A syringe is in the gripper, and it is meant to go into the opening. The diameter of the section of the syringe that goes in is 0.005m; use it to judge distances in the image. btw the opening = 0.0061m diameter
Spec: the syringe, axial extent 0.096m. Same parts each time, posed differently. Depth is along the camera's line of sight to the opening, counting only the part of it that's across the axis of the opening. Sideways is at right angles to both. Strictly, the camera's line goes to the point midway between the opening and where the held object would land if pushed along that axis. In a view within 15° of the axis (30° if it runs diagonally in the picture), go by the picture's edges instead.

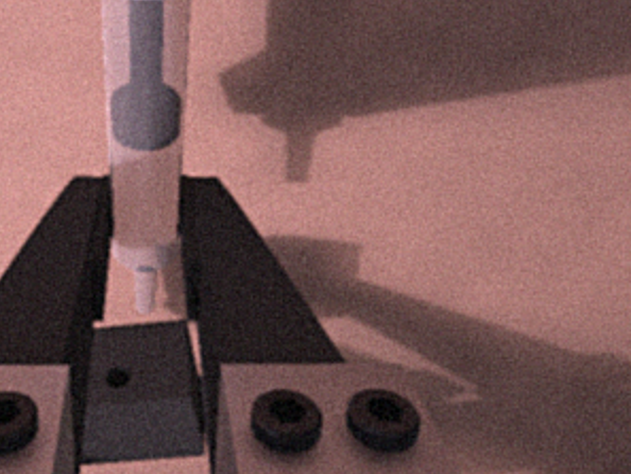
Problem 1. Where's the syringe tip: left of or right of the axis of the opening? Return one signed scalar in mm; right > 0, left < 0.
11.3
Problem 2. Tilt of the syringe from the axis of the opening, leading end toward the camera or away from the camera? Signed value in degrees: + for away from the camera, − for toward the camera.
-3
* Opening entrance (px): (118, 376)

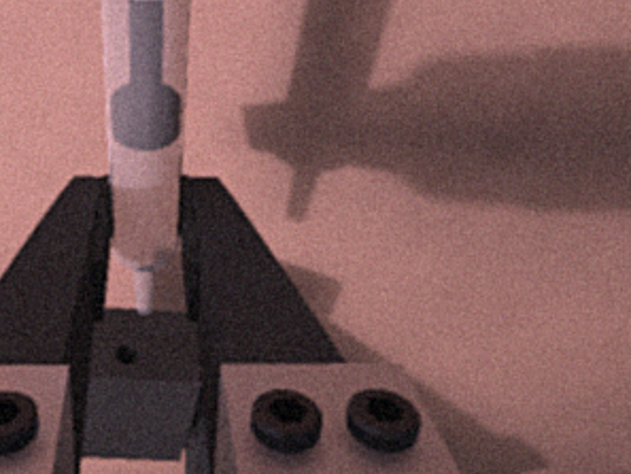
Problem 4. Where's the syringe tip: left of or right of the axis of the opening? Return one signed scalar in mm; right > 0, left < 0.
2.3
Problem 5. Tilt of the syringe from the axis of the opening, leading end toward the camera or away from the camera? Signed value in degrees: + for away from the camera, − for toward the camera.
3
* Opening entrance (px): (128, 354)

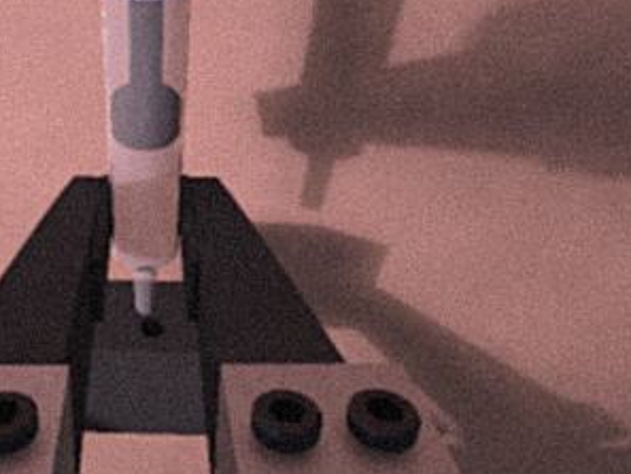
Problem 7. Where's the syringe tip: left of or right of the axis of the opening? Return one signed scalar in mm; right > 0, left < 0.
-1.7
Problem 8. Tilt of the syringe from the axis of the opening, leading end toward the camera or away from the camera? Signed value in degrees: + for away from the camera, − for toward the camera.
0
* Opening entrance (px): (153, 327)

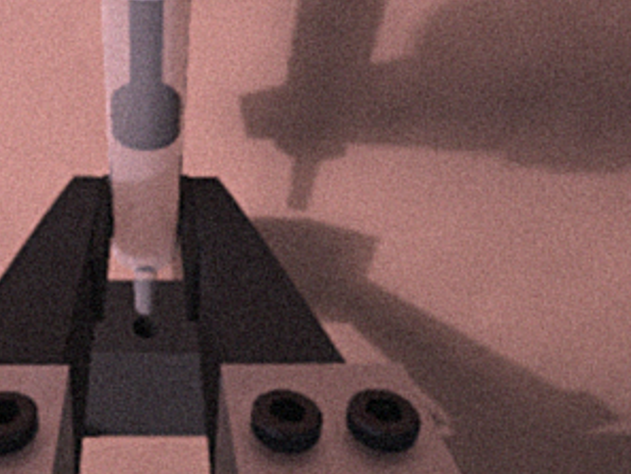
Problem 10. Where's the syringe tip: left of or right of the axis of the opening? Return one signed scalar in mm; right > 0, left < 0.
0.0
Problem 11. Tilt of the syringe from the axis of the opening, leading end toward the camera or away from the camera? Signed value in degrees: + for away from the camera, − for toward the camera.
0
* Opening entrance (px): (145, 327)

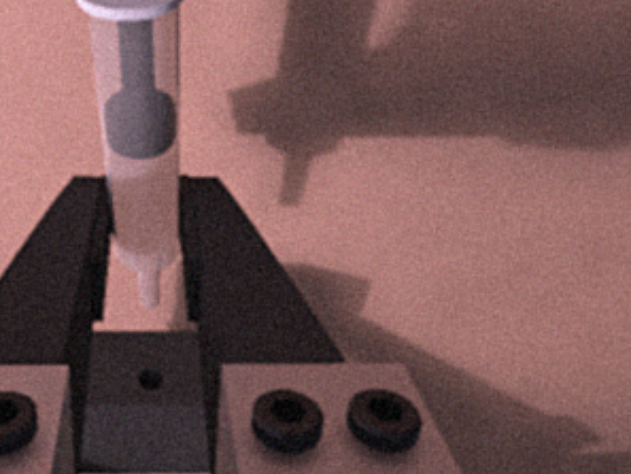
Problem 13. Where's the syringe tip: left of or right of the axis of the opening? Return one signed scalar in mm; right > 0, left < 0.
-0.3
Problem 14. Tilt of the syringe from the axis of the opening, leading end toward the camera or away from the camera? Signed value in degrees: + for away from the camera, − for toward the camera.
2
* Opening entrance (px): (150, 379)

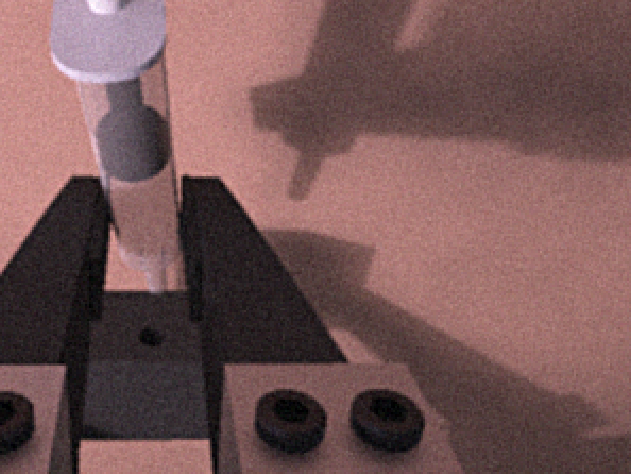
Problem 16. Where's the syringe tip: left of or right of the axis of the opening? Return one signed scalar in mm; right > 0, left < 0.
1.2
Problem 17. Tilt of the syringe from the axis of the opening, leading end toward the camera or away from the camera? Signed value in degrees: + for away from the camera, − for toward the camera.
13
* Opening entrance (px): (151, 336)

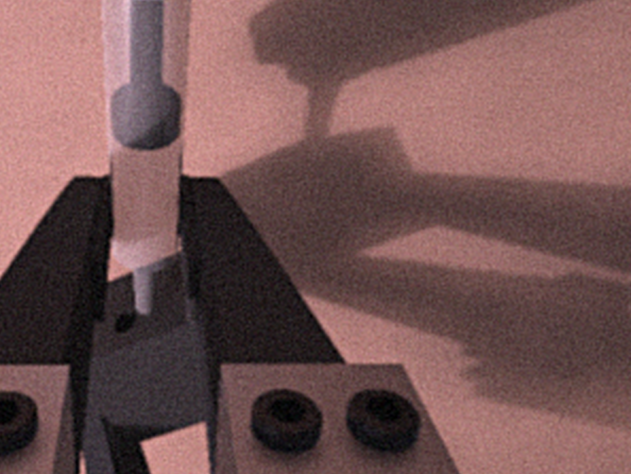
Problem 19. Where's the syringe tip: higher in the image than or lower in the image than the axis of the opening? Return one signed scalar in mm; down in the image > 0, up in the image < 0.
-5.4
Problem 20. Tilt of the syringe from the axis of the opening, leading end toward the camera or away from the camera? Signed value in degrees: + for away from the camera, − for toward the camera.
20
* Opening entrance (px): (125, 321)

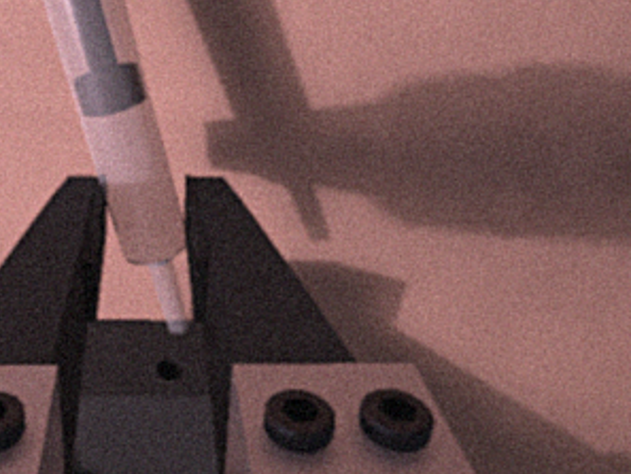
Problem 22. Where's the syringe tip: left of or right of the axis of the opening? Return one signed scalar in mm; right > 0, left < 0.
1.3
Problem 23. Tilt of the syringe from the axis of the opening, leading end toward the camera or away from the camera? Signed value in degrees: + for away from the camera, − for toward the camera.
-13
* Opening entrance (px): (170, 368)
